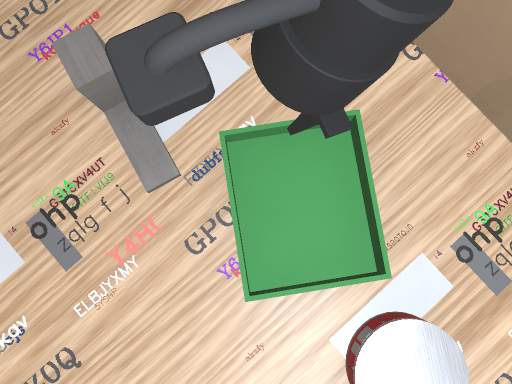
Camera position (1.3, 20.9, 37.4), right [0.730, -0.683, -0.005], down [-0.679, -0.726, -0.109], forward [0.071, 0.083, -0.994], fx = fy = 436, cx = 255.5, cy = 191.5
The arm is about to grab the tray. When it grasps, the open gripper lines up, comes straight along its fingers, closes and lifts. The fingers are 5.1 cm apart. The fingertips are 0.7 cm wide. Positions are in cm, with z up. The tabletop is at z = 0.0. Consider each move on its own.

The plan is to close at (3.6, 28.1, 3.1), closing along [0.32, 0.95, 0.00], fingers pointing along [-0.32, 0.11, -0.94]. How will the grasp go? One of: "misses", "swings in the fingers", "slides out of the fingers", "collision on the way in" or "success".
misses

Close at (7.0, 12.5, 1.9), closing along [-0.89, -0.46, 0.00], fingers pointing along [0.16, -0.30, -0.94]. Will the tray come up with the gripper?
No.

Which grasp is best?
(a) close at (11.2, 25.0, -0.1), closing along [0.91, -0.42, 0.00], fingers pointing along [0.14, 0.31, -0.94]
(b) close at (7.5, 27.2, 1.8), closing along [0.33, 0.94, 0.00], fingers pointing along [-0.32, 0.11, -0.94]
(b)

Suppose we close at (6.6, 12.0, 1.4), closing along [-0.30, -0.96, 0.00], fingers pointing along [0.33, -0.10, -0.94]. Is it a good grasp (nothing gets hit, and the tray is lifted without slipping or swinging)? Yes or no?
No
